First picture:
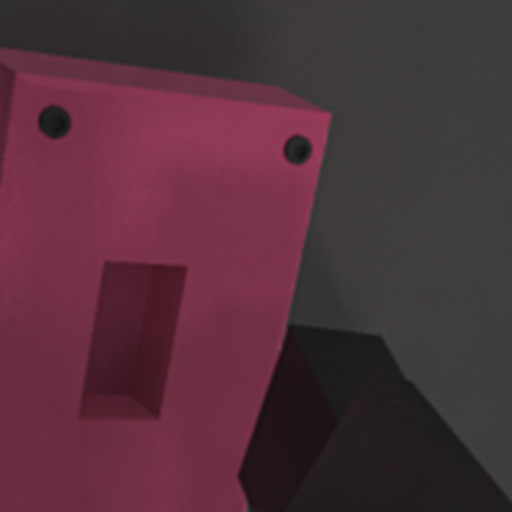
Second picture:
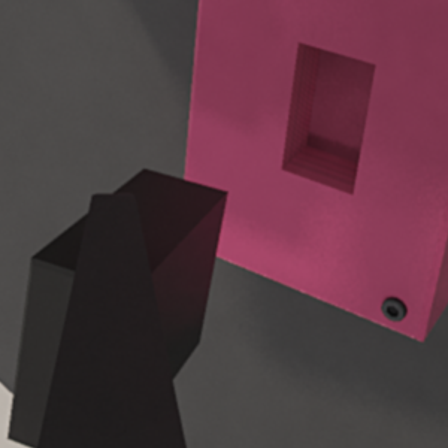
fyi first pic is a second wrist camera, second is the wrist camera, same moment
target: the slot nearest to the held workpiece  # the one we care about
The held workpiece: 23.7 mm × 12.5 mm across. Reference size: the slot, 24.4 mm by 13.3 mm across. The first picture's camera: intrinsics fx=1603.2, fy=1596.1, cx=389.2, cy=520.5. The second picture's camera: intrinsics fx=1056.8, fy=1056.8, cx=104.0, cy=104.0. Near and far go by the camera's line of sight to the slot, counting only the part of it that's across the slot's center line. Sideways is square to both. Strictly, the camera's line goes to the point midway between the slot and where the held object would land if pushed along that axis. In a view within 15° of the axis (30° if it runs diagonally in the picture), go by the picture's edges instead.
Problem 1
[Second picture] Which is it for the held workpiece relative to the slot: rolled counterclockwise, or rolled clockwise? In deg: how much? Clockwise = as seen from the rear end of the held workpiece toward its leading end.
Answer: 0°

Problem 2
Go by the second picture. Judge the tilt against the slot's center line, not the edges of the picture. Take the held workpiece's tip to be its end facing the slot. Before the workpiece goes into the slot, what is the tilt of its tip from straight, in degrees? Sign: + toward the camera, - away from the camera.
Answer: -17°

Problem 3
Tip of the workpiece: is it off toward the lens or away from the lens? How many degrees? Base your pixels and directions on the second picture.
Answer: Away from the lens, 17°

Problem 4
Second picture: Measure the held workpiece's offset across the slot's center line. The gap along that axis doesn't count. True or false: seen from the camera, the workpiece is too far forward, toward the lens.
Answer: False

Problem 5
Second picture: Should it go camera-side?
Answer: Yes.
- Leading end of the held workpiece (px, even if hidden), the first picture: [306, 404]
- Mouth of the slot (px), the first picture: [132, 343]
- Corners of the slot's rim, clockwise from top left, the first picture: [104, 260], [188, 265], [159, 420], [77, 420]
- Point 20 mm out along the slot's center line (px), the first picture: [194, 395]
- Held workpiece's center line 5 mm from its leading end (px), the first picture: [317, 427]
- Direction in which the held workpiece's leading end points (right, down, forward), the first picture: [-0.31, -0.62, 0.72]
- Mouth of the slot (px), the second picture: [326, 119]
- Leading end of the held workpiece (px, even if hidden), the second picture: [173, 254]
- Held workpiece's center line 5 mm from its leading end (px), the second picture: [161, 267]
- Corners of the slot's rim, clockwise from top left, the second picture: [298, 42], [375, 64], [353, 195], [281, 169]
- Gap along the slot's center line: 39 mm
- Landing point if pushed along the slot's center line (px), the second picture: [292, 144]
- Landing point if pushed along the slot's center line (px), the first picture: [172, 301]
